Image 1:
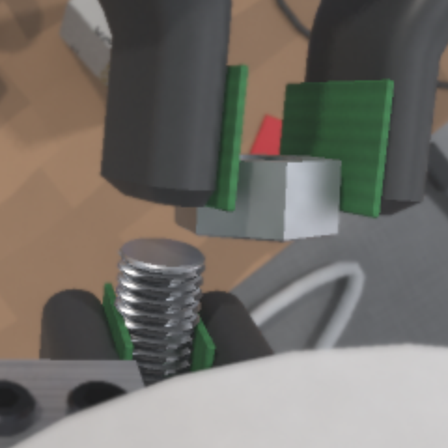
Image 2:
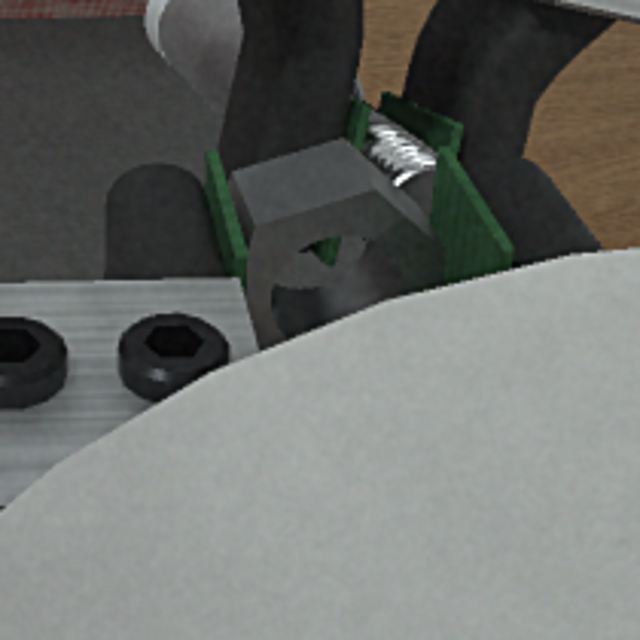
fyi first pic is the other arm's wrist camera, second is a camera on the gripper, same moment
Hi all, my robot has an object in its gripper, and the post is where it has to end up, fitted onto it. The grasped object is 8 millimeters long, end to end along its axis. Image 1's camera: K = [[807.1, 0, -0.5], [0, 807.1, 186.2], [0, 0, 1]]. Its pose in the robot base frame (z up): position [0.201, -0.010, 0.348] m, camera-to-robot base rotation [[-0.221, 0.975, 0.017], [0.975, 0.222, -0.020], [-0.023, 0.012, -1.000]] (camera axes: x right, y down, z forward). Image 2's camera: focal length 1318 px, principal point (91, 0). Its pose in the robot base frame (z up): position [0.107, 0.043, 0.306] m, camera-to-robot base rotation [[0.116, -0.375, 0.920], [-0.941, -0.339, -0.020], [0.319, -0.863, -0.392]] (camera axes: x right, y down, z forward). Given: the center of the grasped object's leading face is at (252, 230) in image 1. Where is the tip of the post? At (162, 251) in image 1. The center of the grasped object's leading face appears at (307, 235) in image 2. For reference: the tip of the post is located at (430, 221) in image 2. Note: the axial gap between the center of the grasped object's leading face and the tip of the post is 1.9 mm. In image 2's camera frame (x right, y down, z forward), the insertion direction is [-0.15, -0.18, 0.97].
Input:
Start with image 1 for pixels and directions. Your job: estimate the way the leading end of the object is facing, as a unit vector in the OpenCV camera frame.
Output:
[-0.01, 1.00, 0.09]
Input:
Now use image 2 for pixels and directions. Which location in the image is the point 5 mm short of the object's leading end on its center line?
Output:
(324, 268)
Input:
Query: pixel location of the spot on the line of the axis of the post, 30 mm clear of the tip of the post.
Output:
(621, 384)
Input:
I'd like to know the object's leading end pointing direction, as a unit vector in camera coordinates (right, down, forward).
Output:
[-0.11, -0.37, 0.92]
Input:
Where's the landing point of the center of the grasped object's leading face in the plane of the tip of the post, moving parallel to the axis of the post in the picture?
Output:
(301, 227)
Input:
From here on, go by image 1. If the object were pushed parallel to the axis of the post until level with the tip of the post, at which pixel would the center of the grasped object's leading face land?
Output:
(250, 245)
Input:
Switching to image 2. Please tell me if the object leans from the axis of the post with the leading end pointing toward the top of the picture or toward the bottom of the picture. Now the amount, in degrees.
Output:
Up, 11 degrees
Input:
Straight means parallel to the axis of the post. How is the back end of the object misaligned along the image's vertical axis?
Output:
Tilted down
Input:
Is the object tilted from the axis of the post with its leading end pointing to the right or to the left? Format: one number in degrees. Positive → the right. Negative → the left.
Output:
2
